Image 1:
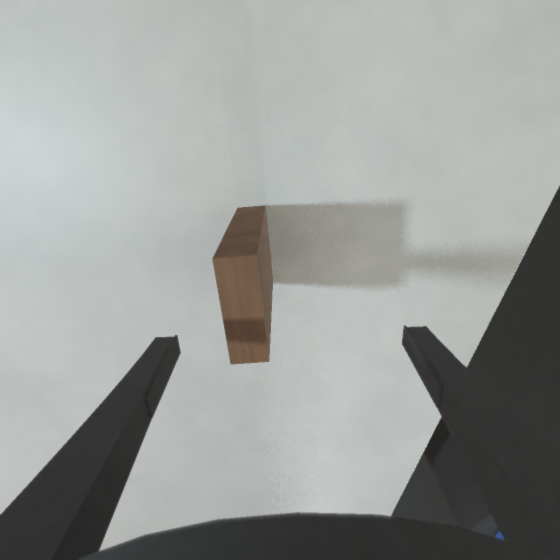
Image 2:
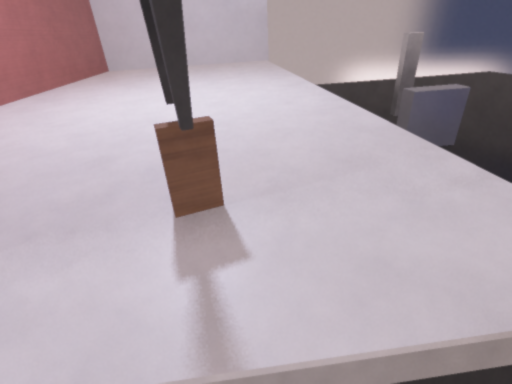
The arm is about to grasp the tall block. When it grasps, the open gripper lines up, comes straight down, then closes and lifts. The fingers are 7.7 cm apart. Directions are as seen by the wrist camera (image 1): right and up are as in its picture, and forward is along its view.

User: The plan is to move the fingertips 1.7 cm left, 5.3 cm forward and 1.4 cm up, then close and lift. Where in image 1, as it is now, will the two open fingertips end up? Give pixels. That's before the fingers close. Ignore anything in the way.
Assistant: (174, 296) and (330, 289)

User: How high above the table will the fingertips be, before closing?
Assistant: 3.5 cm

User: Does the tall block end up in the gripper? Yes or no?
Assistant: Yes

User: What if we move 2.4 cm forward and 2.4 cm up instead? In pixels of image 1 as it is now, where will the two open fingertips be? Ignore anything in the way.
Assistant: (194, 275) and (381, 266)

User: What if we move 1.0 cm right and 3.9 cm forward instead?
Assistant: (225, 328) and (395, 321)

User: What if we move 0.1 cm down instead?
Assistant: (179, 347) and (402, 338)

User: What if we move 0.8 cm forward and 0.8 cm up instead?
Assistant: (185, 318) and (394, 309)
